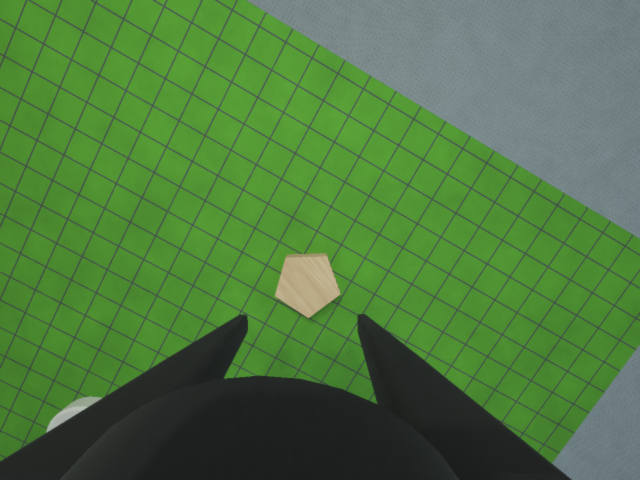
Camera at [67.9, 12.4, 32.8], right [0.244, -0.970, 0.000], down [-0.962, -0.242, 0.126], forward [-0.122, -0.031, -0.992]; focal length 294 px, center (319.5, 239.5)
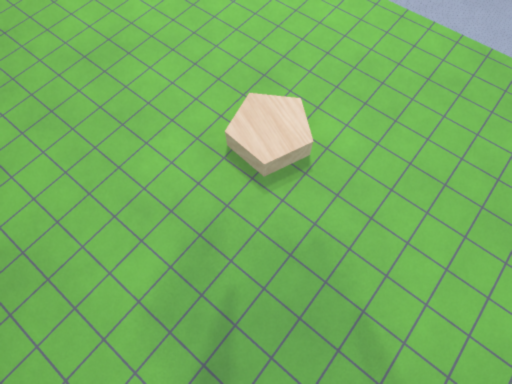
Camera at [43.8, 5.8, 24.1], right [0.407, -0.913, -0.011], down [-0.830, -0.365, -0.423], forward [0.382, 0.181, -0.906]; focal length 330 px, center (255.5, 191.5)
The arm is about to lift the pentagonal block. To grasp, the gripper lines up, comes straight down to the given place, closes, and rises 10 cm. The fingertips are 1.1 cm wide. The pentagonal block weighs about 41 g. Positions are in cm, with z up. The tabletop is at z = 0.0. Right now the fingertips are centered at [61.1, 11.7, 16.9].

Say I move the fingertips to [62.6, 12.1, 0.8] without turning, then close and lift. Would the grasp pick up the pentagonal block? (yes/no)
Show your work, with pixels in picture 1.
Open fingertips: [282, 251] and [339, 250]
Their height above the table: 0.8 cm
Way in: clear.
The fingers overlap it by 1.2 cm from their tips.
They only catch its edge, so the first finger pushes it aside.
Answer: no

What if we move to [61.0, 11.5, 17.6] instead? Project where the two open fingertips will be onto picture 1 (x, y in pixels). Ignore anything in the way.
[247, 332] and [361, 331]

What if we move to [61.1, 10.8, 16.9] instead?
[264, 326] and [373, 326]

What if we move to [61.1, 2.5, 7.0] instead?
[372, 302] and [441, 302]

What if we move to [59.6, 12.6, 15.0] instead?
[236, 330] and [333, 329]
